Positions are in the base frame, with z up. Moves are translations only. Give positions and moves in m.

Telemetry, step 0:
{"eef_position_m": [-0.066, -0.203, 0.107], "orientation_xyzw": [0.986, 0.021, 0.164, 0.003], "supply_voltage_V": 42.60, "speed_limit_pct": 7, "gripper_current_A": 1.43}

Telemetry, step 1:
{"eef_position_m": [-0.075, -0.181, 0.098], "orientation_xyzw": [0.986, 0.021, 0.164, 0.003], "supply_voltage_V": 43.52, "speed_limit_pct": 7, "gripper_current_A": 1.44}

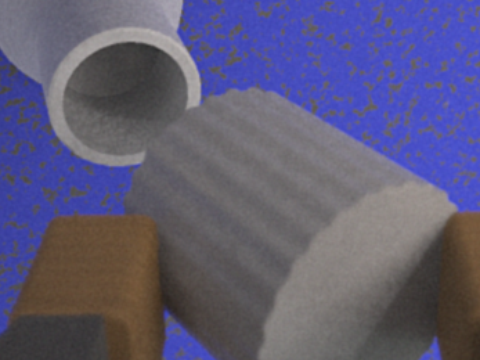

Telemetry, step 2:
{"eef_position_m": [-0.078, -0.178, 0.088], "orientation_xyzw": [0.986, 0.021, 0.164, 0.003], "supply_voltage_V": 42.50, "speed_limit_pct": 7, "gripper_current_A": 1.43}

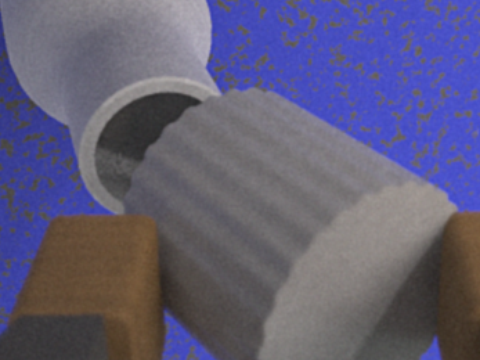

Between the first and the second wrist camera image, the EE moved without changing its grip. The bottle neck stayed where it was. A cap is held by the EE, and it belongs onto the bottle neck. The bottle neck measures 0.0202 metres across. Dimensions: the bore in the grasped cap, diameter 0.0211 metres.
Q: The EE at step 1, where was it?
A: [-0.075, -0.181, 0.098]
